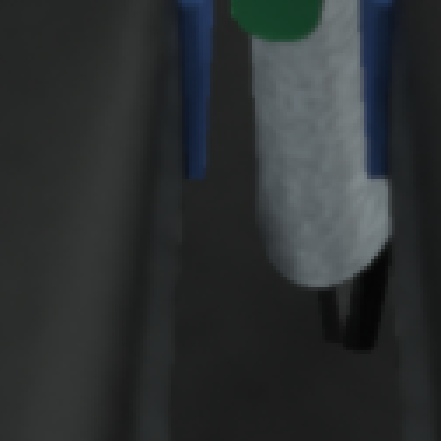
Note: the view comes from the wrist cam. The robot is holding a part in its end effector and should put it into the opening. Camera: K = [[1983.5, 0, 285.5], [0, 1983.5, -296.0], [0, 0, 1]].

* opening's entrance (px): (368, 292)

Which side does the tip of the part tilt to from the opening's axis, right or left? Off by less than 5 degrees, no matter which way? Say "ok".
ok

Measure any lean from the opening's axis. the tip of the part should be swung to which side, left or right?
left
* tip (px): (341, 292)
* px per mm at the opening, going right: 12.6

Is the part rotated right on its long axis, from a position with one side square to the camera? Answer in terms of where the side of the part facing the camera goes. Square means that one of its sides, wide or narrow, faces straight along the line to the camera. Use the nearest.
no

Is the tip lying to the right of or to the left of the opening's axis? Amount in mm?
2.1 mm left

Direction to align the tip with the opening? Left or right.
right
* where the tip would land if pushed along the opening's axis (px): (342, 309)

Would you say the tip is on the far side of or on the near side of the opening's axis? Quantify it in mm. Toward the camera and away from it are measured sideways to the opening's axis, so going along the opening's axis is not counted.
1.6 mm to the near side

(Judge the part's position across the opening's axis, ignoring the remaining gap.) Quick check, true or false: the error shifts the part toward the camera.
True
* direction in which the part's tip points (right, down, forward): [0.09, 0.81, 0.58]
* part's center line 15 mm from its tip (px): (327, 163)
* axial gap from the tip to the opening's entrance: 2.1 mm
